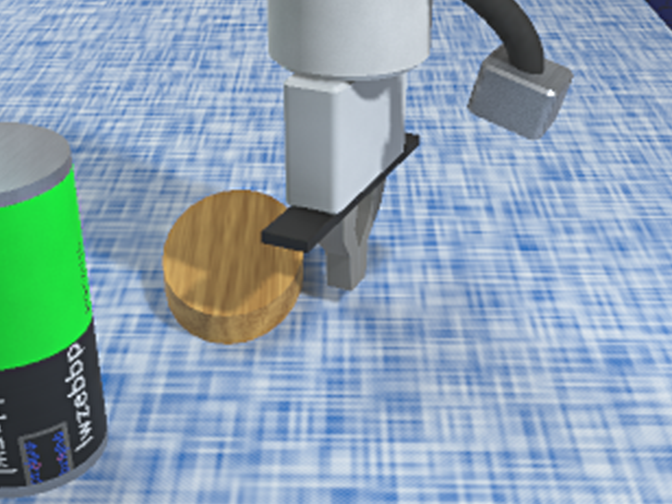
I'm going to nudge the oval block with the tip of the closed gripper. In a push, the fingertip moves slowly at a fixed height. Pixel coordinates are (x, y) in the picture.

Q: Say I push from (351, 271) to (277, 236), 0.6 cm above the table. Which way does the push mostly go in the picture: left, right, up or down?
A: left

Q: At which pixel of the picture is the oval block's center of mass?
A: (234, 259)

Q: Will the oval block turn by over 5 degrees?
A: Yes.
